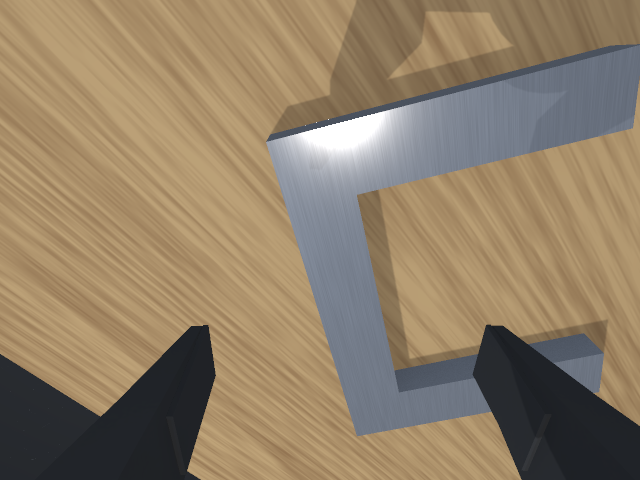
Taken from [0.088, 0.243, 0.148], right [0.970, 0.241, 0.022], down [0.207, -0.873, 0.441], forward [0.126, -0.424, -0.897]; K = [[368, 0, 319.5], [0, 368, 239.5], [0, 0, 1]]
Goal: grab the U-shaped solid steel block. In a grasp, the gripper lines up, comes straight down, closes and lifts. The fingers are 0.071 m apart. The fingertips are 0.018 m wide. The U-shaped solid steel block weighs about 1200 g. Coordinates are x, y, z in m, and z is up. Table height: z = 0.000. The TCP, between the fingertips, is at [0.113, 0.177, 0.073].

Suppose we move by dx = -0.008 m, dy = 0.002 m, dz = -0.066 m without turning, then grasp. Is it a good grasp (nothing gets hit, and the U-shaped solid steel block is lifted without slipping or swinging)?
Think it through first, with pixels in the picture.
Open fingertips: [231, 231] and [400, 232]
Their height above the table: 0.007 m
Way in: clear.
The fingers overlap it by 0.007 m from their tips.
Width at the pads: 0.033 m
Once gripped, the pads press on it about 15° from head-on.
Weight: about 1200 g
Center of mass: [424, 288], 0.052 m horizontally from the middle of where it's gripped
That's more twist than the pads can resist.
Answer: No
